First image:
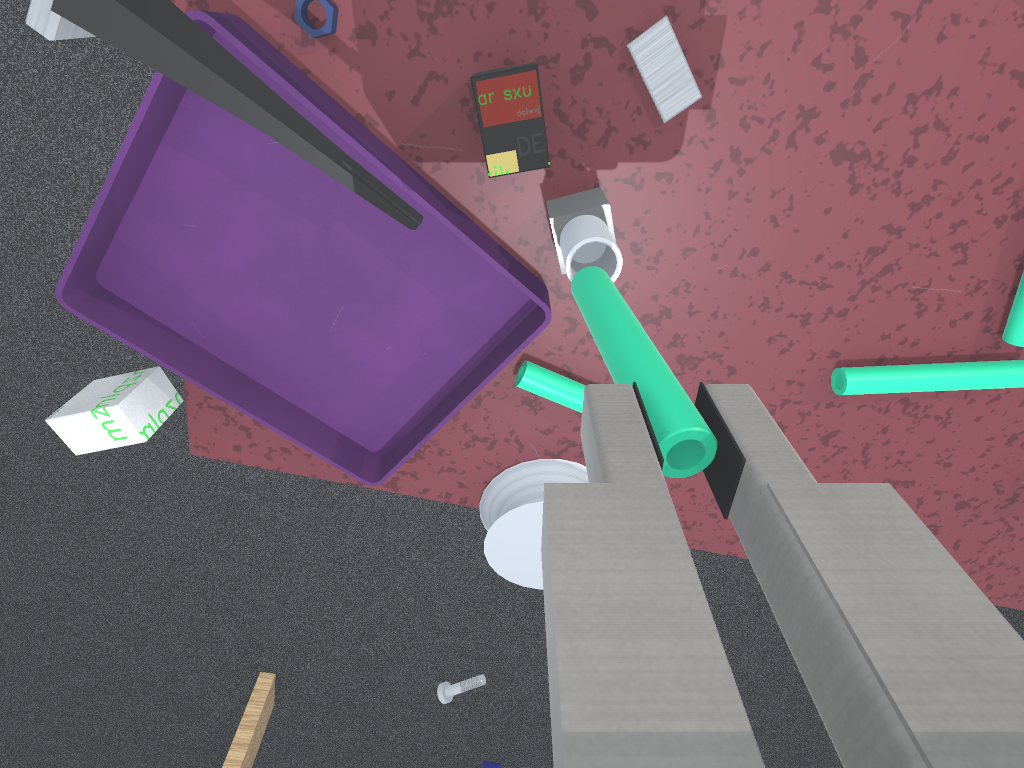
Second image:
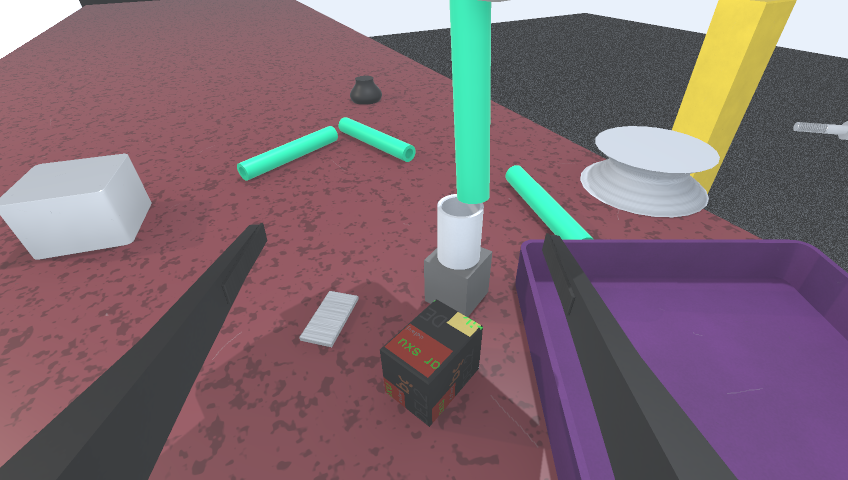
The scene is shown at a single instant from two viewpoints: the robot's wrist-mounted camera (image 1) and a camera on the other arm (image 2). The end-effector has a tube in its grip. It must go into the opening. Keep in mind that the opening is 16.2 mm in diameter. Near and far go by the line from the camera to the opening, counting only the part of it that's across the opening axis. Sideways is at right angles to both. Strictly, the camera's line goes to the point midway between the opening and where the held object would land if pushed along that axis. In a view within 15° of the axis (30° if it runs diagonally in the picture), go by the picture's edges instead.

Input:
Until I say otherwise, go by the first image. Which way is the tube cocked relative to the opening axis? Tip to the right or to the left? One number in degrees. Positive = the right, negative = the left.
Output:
-5

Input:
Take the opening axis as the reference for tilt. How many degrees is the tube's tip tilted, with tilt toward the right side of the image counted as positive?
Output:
-5°

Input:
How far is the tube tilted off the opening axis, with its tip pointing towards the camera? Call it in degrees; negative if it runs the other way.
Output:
2

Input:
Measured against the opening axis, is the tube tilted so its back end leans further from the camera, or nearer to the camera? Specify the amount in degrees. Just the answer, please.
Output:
further, 2°

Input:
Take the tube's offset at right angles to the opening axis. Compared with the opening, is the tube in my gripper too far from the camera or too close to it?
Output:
It's too far from the camera.

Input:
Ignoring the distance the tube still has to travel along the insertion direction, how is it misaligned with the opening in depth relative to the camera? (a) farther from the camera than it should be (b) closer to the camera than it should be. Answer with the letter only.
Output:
a
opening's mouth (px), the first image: [594, 265]
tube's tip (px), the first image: [590, 285]
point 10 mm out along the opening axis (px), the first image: [597, 275]
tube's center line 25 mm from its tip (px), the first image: [607, 316]
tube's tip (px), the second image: [473, 196]
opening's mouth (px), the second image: [460, 205]
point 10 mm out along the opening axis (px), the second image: [461, 185]
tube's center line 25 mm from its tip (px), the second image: [472, 140]
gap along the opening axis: 2 mm
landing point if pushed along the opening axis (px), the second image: [473, 201]
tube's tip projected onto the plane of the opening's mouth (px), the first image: [589, 282]

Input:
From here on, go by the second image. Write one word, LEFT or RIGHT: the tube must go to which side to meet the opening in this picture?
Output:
LEFT

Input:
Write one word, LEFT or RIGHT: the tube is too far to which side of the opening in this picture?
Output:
RIGHT
